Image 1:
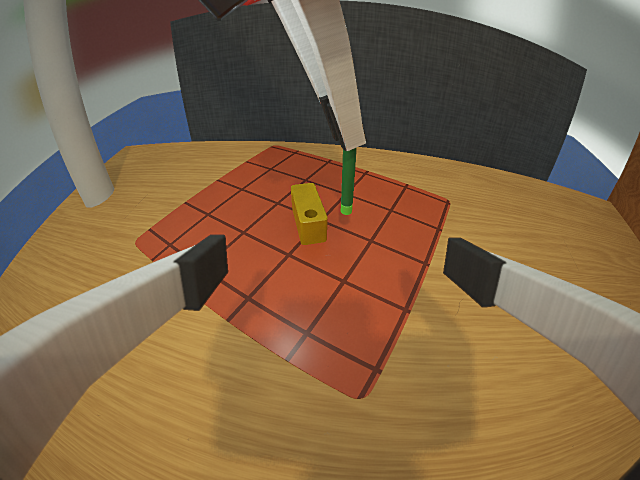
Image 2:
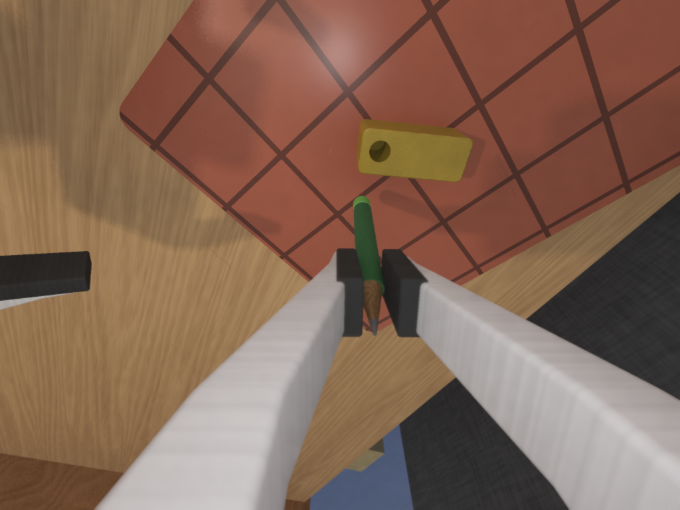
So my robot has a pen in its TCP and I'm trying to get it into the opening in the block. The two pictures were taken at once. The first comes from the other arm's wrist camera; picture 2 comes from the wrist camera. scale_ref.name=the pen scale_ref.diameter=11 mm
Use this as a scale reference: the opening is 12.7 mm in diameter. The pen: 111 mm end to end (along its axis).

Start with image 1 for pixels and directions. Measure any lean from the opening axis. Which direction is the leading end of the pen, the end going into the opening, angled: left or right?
right
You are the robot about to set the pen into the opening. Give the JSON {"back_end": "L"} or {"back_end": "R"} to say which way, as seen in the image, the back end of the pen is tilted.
{"back_end": "L"}
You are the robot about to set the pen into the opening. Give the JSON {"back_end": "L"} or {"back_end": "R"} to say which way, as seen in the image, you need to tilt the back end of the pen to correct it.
{"back_end": "R"}
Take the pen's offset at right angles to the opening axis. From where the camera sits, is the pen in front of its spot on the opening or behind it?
behind
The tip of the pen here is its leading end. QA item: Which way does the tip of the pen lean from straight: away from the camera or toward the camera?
The tip leans 2° away from the camera.
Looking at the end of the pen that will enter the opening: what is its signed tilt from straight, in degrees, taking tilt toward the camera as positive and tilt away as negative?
-2°
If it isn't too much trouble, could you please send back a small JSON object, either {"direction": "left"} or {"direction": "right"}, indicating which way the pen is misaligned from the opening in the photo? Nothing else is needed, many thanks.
{"direction": "right"}
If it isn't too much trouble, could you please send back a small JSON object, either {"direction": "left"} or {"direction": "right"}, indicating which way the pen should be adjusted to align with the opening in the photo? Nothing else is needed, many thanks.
{"direction": "left"}
